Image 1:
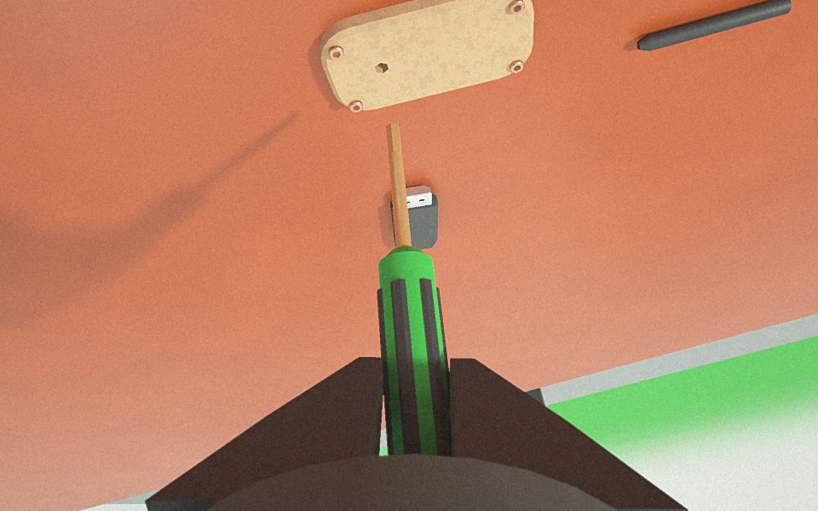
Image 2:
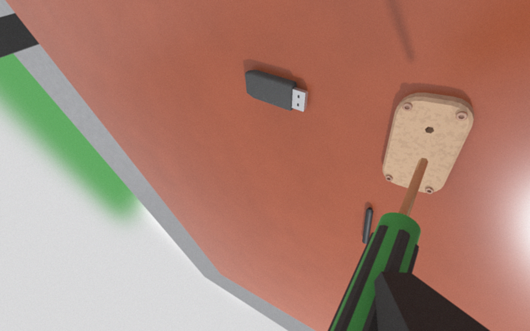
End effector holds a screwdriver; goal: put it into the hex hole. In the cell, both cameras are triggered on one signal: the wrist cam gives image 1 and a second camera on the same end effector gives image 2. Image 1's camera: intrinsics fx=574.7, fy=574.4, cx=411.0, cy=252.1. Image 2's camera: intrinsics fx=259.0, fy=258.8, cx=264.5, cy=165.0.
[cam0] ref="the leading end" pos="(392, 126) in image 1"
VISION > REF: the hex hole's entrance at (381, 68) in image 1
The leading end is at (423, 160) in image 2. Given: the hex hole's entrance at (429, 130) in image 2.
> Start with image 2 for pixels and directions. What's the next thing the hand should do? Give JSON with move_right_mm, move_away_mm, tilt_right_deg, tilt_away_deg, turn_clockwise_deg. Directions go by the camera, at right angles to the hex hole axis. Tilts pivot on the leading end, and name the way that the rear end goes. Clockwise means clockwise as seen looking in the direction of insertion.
{"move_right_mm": -2.2, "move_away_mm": 0.1, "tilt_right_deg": 0, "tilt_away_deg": 5, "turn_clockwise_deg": 4}
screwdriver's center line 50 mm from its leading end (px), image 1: (408, 293)
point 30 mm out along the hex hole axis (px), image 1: (397, 147)
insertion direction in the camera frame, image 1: [-0.17, -0.87, 0.46]
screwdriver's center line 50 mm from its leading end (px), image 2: (393, 243)
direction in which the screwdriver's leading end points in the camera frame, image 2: [0.57, -0.56, 0.60]
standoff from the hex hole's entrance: 0.0244 m
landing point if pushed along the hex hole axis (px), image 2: (434, 130)
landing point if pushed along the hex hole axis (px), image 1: (379, 62)
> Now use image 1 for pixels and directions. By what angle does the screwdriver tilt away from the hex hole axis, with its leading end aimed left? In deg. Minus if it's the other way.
-5
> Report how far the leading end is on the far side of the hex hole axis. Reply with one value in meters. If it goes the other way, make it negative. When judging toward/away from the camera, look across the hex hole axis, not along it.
-0.0022
